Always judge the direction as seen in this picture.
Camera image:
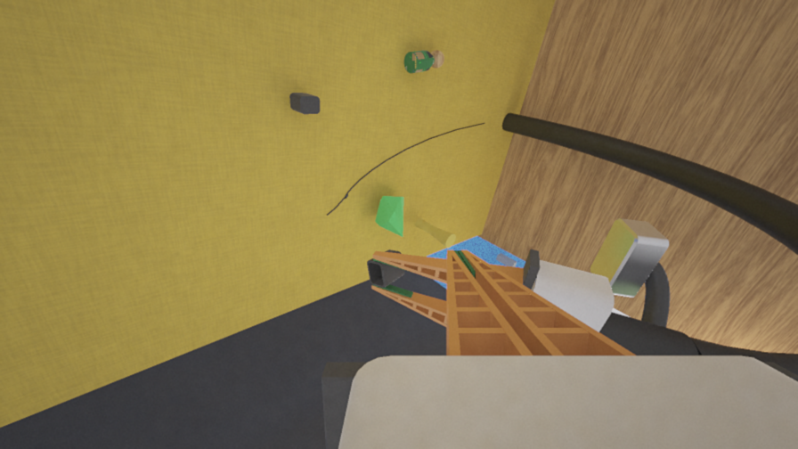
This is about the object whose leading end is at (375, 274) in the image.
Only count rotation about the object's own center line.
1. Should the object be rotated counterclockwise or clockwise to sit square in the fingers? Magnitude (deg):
clockwise, 19 degrees

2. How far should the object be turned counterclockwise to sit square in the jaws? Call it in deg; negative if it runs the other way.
-19
